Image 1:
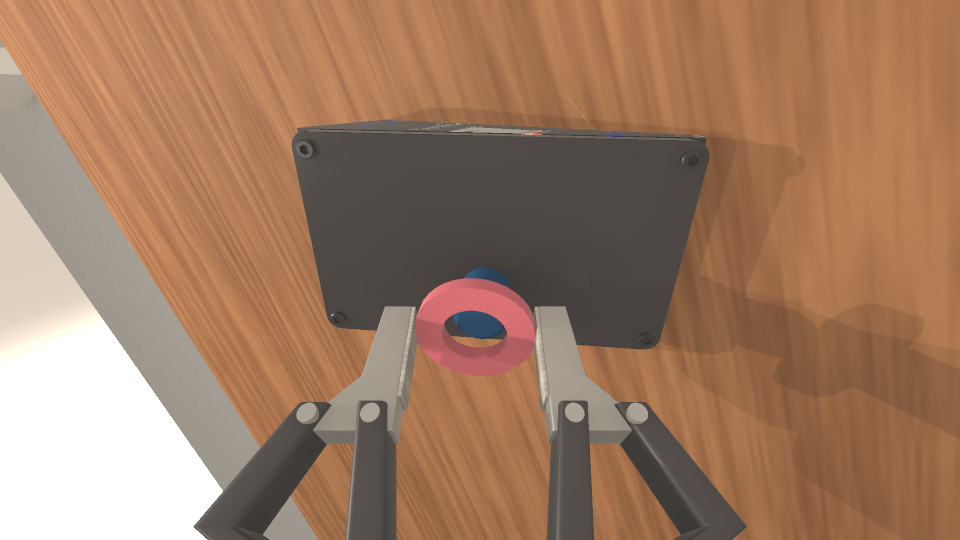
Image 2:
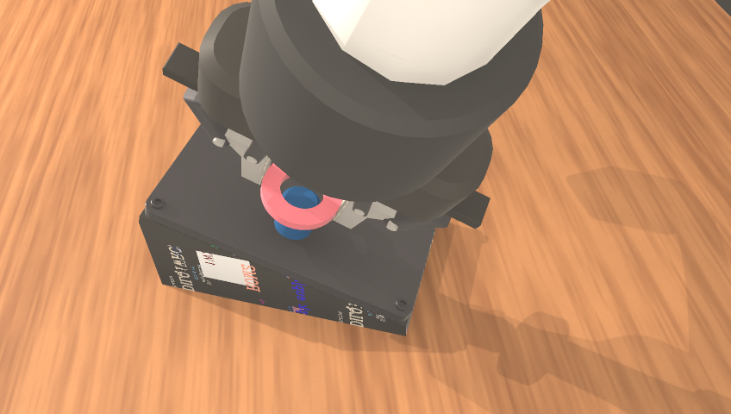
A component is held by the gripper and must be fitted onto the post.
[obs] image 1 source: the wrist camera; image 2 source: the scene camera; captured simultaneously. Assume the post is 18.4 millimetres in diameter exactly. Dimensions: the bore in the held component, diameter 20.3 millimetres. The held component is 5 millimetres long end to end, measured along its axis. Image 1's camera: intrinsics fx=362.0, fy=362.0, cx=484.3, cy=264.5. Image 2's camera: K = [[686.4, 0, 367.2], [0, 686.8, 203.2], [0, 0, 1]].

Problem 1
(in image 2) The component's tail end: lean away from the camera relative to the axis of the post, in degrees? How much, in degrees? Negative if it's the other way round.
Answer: -8
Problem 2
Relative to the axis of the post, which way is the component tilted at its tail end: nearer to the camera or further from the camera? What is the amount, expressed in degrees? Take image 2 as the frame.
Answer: nearer, 8°
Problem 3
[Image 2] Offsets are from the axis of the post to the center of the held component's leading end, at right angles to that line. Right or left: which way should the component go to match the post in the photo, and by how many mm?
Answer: Right, 1.0 mm
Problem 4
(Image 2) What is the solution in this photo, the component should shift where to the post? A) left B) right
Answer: B
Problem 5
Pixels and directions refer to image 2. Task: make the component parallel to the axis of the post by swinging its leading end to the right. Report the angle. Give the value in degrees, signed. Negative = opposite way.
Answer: -1
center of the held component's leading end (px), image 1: (476, 324)
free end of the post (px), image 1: (480, 319)
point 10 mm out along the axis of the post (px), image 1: (476, 338)
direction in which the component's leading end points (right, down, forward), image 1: [0.10, -0.56, 0.83]
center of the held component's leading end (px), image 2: (301, 194)
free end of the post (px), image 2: (302, 199)
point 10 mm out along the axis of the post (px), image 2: (306, 185)
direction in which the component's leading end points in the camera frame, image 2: [-0.24, 0.51, 0.82]
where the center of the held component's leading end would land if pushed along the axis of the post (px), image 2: (299, 198)
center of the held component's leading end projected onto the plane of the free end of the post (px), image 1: (477, 319)
